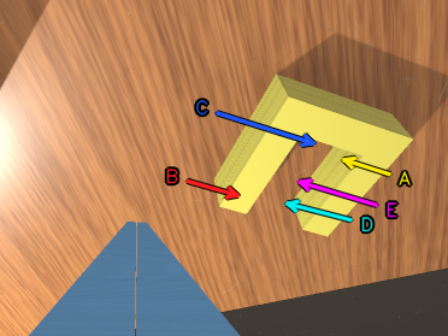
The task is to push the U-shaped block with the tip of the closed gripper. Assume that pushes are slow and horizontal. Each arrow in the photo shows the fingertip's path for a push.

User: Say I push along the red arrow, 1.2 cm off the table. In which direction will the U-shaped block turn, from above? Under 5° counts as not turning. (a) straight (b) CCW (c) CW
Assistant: b
